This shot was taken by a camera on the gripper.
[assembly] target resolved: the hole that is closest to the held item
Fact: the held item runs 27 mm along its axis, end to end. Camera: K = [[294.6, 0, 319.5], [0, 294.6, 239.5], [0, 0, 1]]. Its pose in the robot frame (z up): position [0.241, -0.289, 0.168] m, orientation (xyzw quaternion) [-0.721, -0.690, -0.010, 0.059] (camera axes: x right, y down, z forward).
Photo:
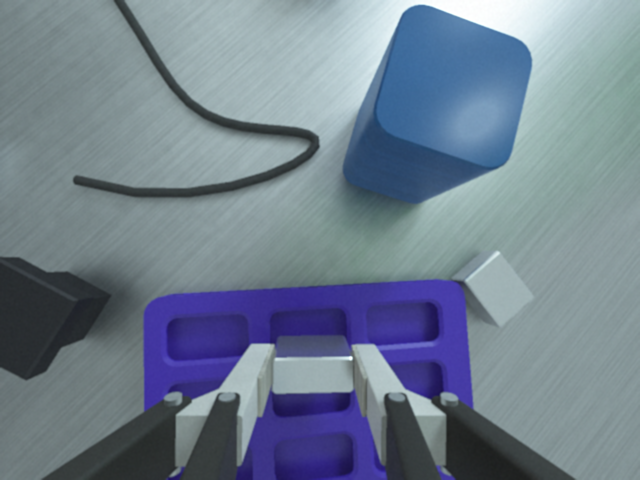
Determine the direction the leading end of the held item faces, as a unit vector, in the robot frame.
[-0.10, 0.04, -0.99]

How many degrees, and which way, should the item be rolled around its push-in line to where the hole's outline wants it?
3.0° counterclockwise.

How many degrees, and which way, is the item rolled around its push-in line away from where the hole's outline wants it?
3.0° clockwise.

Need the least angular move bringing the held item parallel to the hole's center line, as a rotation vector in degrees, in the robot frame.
[-2, -6, 0]

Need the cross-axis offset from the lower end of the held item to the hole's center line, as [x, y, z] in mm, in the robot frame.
[-8.0, -0.4, 0.0]

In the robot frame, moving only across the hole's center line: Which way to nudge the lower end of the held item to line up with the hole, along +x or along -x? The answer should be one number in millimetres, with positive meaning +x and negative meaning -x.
-8.0

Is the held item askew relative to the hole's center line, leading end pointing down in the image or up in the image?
up

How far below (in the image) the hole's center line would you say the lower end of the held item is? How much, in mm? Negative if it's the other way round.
+8.0

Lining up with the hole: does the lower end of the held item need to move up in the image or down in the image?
up

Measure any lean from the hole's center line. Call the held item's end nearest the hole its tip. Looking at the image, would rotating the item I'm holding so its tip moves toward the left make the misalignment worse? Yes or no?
No

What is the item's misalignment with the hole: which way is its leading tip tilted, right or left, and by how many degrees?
Right, 1.9 degrees
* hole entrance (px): [309, 331]
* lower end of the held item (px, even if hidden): [311, 350]
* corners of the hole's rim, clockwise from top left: [268, 312], [346, 307], [348, 349], [270, 355]
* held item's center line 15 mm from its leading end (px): [312, 363]
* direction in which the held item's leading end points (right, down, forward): [-0.06, -0.03, 1.00]
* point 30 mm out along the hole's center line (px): [313, 347]
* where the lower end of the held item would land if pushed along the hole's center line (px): [310, 346]
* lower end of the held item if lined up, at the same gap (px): [309, 333]
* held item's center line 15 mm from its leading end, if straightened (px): [313, 360]
